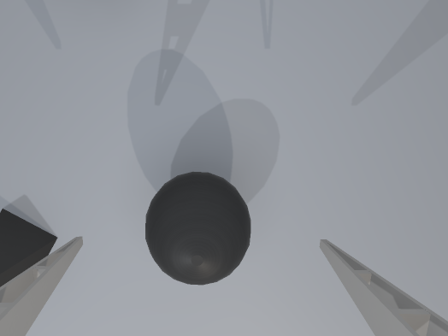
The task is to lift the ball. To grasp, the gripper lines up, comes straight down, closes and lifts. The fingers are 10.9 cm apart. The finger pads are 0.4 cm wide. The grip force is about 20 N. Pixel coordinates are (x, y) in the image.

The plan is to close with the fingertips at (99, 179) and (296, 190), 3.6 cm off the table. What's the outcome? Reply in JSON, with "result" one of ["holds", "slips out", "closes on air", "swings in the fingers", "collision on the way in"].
{"result": "slips out"}
